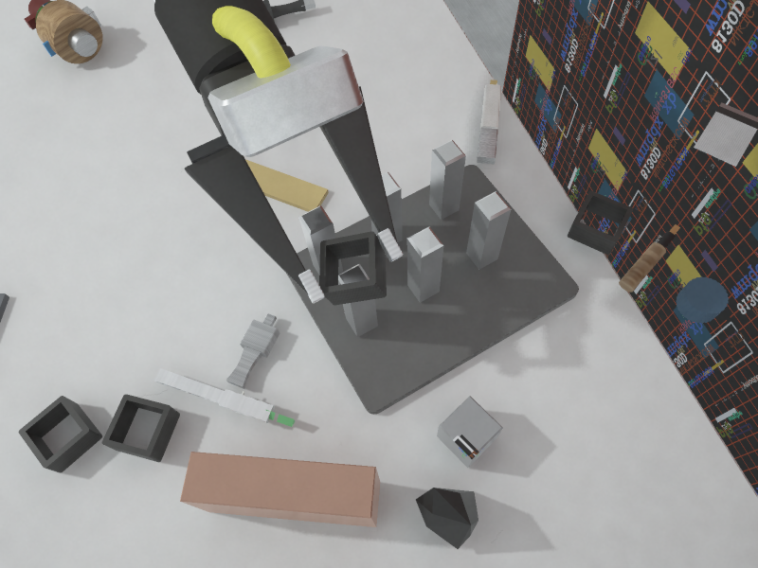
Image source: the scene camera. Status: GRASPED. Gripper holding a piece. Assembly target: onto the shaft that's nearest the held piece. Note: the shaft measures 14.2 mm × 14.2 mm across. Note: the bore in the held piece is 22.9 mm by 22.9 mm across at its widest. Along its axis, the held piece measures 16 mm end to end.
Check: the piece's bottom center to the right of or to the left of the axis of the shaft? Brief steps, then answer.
Bottom at (359, 275), shaft at (354, 278)
Gap along the axis ≈ 4.8 mm
Pushed straight on, it lands at (359, 279)
Its miss has a component of 5.4 px to the right
Scale that way ≈ 1.93 px/mm
Offset = 5.4 / 1.93 = 2.8 mm
Final answer: right
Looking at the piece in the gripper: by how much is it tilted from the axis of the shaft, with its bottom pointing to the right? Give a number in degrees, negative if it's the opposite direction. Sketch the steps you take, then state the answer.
Bottom at (359, 275)
10 mm back along its center line: (351, 267)
If it were straight, that would be at (357, 266)
The difference has a component of 5.8 px to the left
At about 2.01 px/mm, that's 5.8 / 2.01 = 2.9 mm
Its top leans asin(2.9 / 10) = 17° that way, so its bottom points to the right
Final answer: 17
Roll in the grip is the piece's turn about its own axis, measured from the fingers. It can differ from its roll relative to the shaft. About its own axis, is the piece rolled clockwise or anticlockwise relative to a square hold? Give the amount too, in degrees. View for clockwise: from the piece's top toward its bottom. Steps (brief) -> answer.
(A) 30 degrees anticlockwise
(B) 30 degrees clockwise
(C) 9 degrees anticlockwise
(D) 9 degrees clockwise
Across its bottom, its midline runs from (332, 280) to (386, 270)
Square in the fingers, that would run from (336, 292) to (381, 258)
So it's rolled about 30° clockwise
Final answer: B
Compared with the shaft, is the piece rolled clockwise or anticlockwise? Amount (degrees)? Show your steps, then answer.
Across its bottom, its midline runs from (332, 280) to (386, 270)
Matched to the shaft, that would run from (336, 292) to (382, 258)
So it's rolled about 30° clockwise
Final answer: clockwise, 30 degrees
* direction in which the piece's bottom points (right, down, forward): [0.33, 0.39, 0.86]
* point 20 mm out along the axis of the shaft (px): (350, 259)
